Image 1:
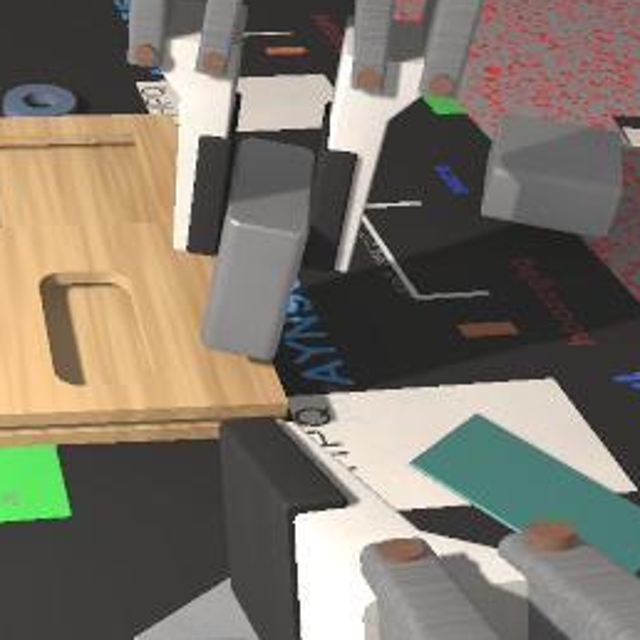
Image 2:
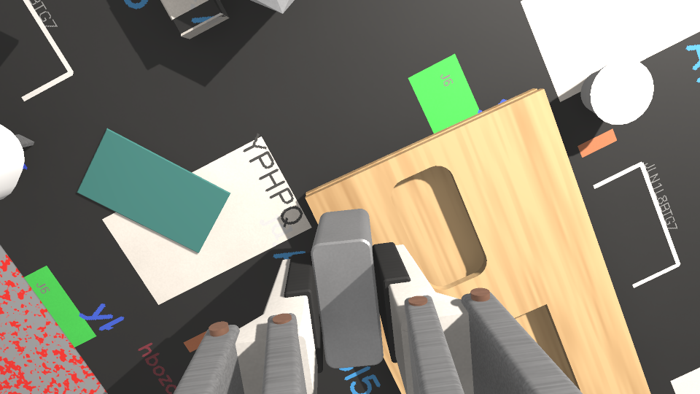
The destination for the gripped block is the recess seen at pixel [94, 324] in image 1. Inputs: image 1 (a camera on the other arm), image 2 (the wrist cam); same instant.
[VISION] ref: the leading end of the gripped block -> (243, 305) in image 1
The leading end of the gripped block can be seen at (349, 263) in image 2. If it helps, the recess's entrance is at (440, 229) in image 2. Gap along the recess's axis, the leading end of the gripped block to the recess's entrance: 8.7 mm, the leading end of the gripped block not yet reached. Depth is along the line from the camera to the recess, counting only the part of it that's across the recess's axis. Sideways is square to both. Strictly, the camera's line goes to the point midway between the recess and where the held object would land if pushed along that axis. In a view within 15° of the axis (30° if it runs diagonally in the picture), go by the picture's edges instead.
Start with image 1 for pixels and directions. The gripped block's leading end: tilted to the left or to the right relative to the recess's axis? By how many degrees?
4° left
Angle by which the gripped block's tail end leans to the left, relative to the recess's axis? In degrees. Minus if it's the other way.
-4
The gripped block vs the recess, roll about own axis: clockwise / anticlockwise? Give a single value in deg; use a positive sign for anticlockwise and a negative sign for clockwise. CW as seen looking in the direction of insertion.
-18
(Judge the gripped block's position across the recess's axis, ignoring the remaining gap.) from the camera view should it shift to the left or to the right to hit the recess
to the left
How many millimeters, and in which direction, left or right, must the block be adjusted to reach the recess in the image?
38 mm, left
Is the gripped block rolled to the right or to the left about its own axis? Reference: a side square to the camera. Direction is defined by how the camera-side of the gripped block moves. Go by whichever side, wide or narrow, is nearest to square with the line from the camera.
Right
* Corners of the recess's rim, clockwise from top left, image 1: (36, 273), (127, 270), (159, 383), (56, 387)
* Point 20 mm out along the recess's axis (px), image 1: (98, 262)
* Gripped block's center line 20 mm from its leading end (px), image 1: (258, 242)
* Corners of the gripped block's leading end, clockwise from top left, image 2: (320, 214), (366, 209), (378, 311), (334, 315)
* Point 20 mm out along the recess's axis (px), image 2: (452, 245)
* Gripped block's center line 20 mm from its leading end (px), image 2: (349, 284)
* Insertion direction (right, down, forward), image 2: [-0.05, -0.23, 0.97]
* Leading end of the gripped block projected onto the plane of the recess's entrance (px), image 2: (348, 256)
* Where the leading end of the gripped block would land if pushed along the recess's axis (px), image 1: (238, 332)
